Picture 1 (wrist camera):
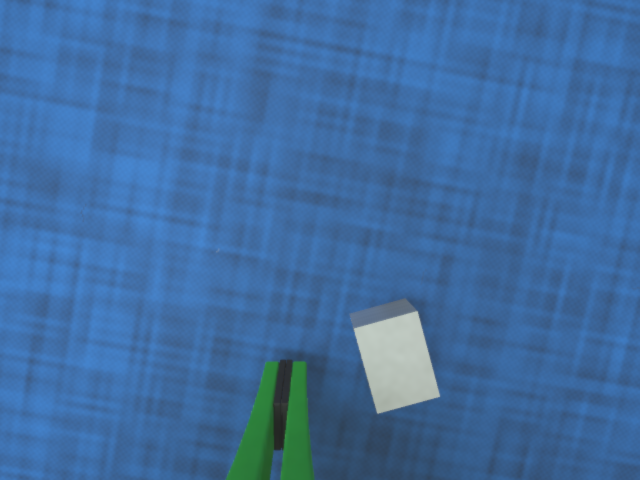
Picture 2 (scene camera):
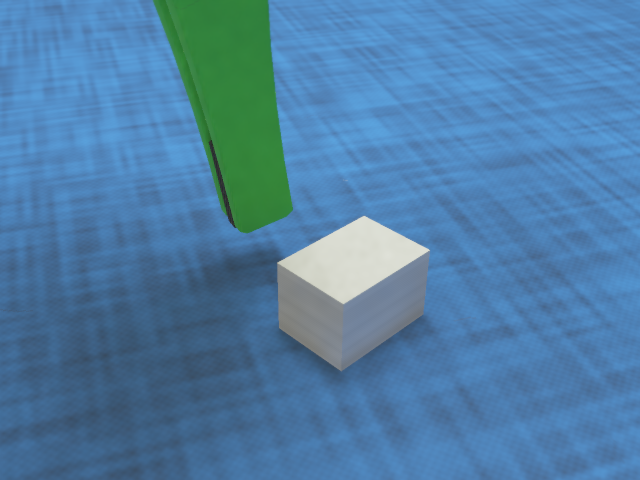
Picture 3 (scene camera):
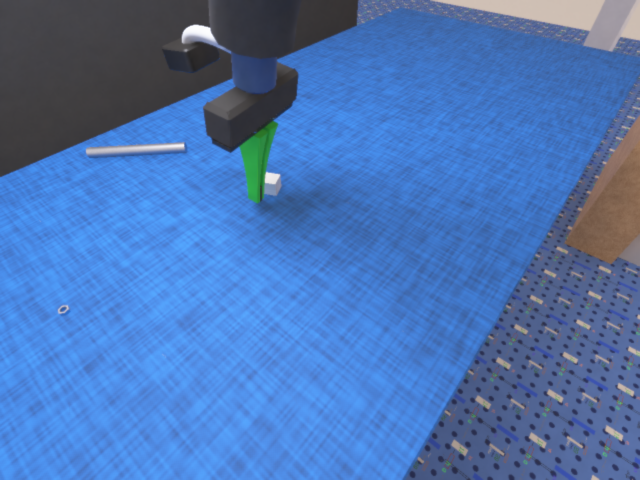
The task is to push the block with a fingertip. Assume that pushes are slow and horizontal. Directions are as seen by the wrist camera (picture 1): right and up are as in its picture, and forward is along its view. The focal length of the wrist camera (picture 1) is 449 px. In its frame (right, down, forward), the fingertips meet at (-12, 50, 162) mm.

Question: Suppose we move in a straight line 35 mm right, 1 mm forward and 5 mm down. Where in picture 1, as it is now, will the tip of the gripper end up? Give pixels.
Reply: (384, 392)

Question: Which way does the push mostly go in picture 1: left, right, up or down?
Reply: right

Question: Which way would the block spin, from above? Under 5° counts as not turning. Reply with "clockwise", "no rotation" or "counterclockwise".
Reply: counterclockwise
